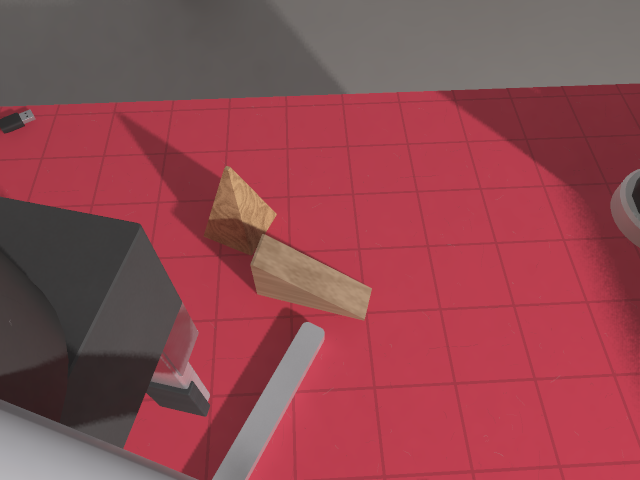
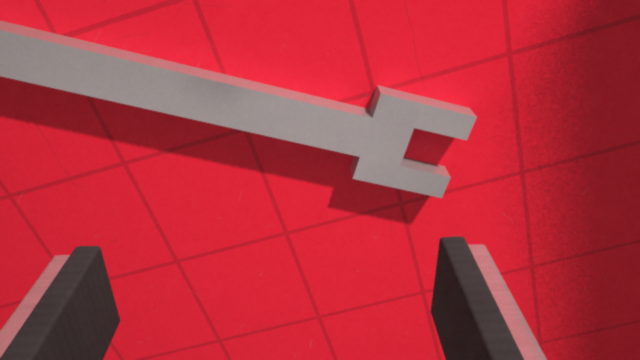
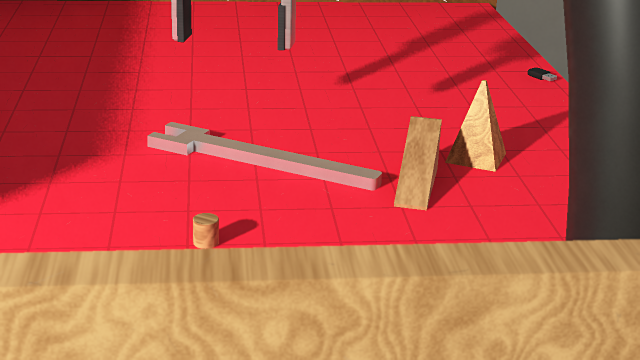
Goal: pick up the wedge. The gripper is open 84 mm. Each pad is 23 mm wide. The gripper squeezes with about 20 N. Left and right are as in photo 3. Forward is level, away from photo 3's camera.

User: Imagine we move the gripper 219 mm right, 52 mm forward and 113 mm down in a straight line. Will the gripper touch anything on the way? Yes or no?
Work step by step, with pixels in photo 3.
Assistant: Path of the gripper's tip: [233, 42] to [460, 144]
Height above the table: 106 mm to -7 mm
After 189 mm, a finger hits the pyramid at [463, 128].
Answer: Yes
